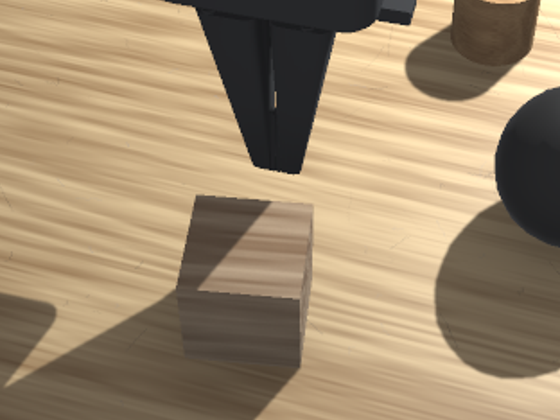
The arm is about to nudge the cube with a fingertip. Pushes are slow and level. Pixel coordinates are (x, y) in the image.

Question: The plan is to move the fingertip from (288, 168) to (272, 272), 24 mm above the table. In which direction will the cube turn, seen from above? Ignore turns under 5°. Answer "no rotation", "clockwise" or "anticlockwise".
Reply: clockwise
